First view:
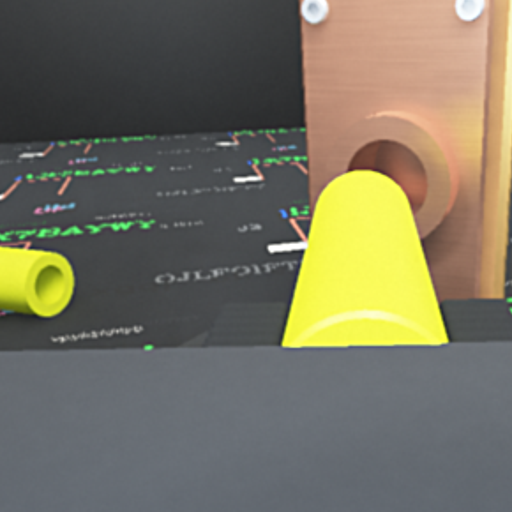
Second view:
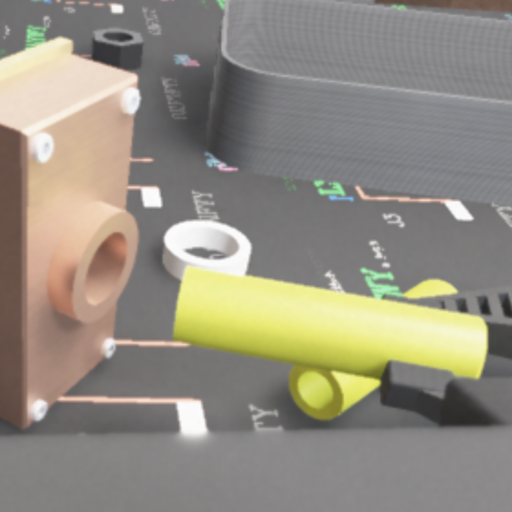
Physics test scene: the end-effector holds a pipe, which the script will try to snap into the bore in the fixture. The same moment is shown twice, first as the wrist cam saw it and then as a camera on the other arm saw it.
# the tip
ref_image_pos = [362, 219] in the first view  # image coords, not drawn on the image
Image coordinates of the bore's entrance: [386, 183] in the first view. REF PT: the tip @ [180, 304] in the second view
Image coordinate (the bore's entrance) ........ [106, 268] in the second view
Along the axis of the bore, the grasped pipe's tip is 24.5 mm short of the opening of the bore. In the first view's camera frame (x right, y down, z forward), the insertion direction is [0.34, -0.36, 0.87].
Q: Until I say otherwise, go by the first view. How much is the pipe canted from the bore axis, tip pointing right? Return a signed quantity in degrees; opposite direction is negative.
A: -21
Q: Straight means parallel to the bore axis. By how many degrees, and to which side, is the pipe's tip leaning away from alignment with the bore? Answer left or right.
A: 21 degrees, left
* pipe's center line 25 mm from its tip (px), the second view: [266, 319]
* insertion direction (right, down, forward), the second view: [-0.83, -0.41, 0.38]
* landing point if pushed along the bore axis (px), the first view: [395, 195]
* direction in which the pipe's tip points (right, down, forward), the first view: [-0.02, -0.37, 0.93]
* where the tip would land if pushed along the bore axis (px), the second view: [110, 274]
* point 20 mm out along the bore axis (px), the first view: [359, 200]
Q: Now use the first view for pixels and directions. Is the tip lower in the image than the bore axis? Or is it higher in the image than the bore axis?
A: lower
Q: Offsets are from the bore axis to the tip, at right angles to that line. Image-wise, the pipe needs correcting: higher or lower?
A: Higher
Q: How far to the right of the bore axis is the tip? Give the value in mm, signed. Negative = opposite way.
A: 3
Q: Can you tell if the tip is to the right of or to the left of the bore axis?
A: right
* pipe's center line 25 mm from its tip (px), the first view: [363, 252]
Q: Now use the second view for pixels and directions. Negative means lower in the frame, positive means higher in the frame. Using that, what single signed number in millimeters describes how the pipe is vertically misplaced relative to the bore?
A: -1 mm
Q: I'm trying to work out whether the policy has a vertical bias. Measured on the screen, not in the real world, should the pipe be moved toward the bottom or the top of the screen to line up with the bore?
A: Top
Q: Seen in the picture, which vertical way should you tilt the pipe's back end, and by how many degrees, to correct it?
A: Down, 13°
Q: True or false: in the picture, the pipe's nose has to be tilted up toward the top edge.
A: True
